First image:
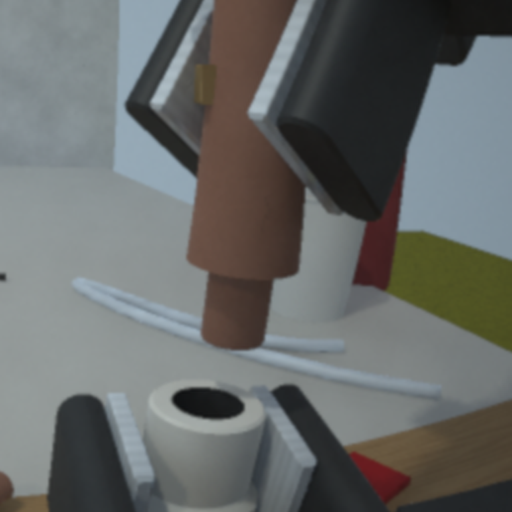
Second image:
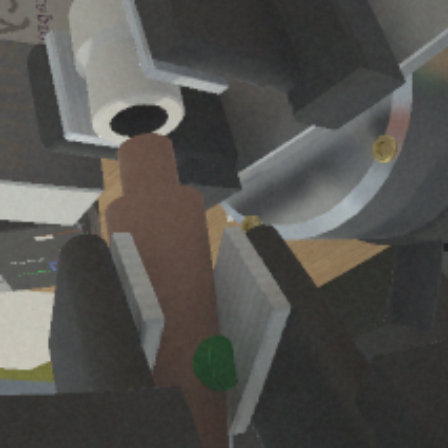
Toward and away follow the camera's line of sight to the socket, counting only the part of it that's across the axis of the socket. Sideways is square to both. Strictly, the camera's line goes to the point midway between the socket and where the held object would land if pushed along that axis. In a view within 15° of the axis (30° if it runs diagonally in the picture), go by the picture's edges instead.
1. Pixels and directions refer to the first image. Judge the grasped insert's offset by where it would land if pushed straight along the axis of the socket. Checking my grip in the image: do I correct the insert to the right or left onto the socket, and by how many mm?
Left, 1.6 mm

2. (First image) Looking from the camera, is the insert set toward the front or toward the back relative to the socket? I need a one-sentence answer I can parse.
It is set toward the back.

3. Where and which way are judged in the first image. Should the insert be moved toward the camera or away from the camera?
toward the camera
